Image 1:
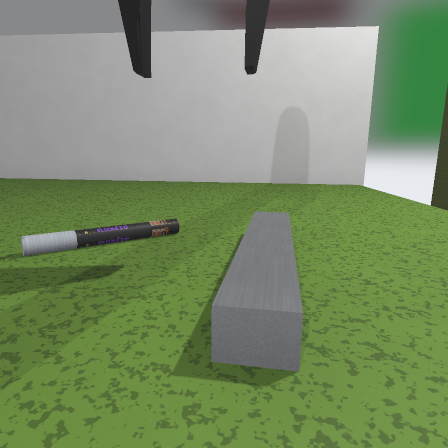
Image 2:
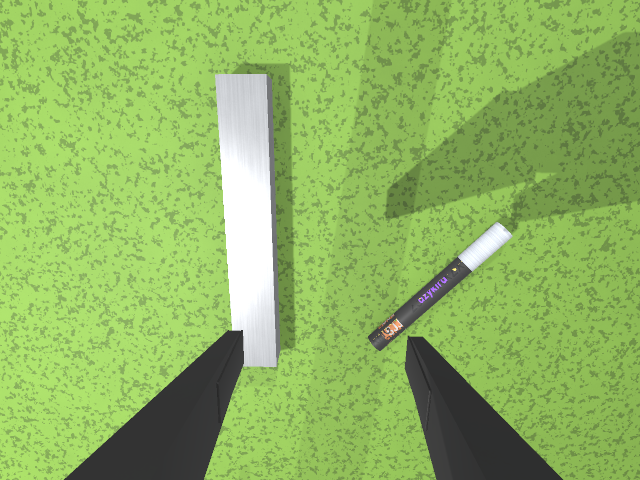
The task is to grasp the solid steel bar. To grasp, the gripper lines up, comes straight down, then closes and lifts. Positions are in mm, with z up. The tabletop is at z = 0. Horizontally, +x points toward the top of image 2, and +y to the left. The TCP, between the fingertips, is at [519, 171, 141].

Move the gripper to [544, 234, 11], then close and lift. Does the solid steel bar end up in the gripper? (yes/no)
yes

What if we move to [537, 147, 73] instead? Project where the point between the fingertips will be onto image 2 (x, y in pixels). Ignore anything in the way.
[364, 266]

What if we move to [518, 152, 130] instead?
[363, 340]

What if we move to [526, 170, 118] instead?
[327, 314]

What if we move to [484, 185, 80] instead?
[304, 346]

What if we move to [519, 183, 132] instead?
[300, 339]

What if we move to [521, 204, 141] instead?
[252, 344]

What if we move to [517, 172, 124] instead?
[322, 334]

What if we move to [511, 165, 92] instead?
[335, 318]
